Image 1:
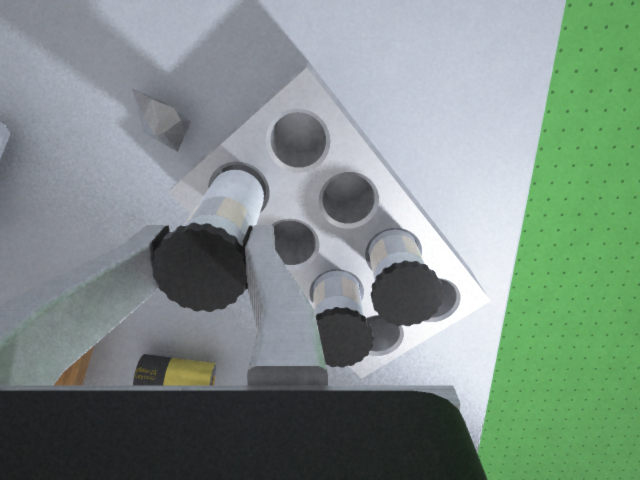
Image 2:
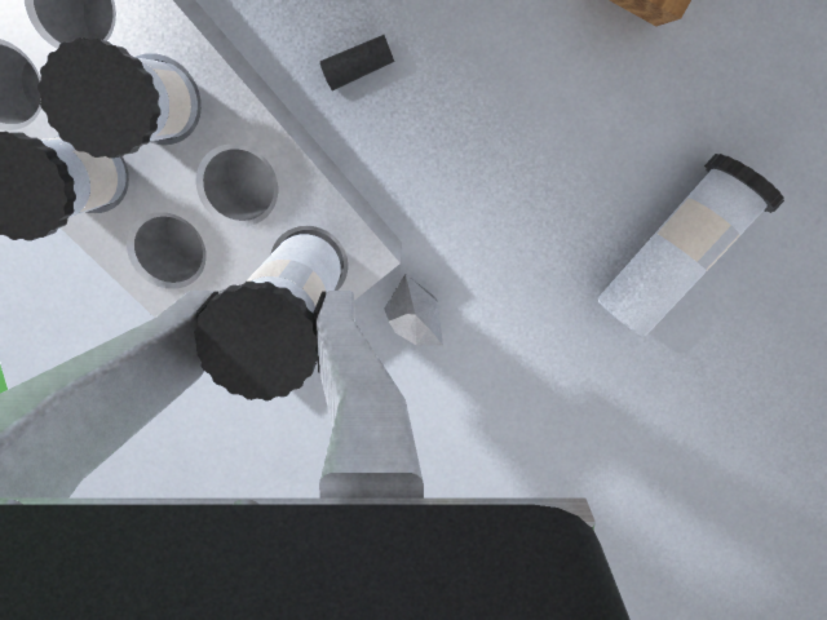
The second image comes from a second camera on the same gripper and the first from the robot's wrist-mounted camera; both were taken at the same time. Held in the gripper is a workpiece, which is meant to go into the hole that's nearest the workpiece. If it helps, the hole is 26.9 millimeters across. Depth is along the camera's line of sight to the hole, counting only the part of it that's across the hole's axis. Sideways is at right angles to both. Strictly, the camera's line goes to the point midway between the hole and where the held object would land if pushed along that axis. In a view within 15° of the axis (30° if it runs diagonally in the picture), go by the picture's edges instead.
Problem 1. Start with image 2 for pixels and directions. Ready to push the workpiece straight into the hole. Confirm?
Yes. It's lined up and straight, so guide it straight in.
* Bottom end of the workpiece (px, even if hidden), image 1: [237, 194]
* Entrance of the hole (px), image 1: [238, 191]
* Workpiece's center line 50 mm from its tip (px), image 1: [216, 239]
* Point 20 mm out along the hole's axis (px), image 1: [231, 206]
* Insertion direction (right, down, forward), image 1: [0.00, -0.44, 0.90]
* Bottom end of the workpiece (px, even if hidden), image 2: [307, 266]
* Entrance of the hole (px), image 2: [309, 264]
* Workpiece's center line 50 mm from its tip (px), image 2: [278, 311]
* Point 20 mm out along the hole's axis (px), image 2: [299, 279]
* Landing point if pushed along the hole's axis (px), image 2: [309, 263]
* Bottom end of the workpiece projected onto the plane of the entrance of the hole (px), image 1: [239, 191]
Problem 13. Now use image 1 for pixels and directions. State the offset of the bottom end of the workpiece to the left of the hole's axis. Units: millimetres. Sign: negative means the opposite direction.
-0.1
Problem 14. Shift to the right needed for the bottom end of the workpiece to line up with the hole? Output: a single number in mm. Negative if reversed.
-0.1
